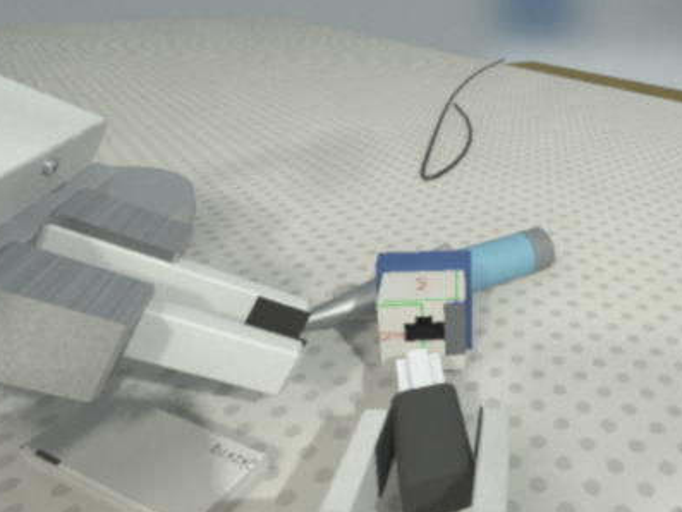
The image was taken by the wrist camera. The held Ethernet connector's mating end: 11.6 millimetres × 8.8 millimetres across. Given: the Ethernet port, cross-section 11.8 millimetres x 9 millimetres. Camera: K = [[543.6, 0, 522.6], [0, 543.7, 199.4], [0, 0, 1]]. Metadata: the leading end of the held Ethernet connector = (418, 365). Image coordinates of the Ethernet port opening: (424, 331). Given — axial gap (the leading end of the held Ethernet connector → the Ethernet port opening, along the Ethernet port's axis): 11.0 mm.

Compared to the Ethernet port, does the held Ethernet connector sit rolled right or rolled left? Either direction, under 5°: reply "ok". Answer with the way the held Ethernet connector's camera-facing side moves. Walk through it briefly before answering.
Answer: Across its tip, its midline runs from (397, 369) to (438, 361)
Matched to the Ethernet port, that would run from (397, 368) to (438, 361)
So it's rolled about 2° left
Answer: ok
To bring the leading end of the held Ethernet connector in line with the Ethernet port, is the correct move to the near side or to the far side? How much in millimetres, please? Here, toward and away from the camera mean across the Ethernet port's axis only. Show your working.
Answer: Tip at (418, 365), Ethernet port at (424, 331)
Gap along the axis ≈ 11.0 mm
Pushed straight in, it lands at (420, 340)
Its miss has a component of 9.1 px to the far side
Scale that way ≈ 2.76 px/mm
Offset = 9.1 / 2.76 = 3.3 mm
Answer: Near side, 3.3 mm
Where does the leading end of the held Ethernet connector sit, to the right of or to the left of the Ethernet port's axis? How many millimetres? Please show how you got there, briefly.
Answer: Tip at (418, 365), Ethernet port at (424, 331)
Gap along the axis ≈ 11.0 mm
Pushed straight in, it lands at (420, 340)
Its miss has a component of 3.5 px left
Scale that way ≈ 3.4 px/mm
Offset = 3.5 / 3.4 = 1.0 mm
Answer: Left, 1.0 mm
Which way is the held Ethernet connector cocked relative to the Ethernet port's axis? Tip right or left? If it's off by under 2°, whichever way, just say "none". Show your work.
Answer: Tip at (418, 365)
30 mm back along its center line: (432, 449)
If it were straight, that would be at (410, 452)
The difference has a component of 22.0 px right
At about 4.38 px/mm, that's 22.0 / 4.38 = 5.0 mm
Its tail end leans asin(5.0 / 30) = 10° that way, so its tip points left
Answer: Left
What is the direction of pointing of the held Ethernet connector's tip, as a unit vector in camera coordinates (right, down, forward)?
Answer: [-0.28, -0.38, 0.88]
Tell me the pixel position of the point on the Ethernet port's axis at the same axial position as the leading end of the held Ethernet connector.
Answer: (422, 355)
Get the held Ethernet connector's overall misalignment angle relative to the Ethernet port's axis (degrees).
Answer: 10°
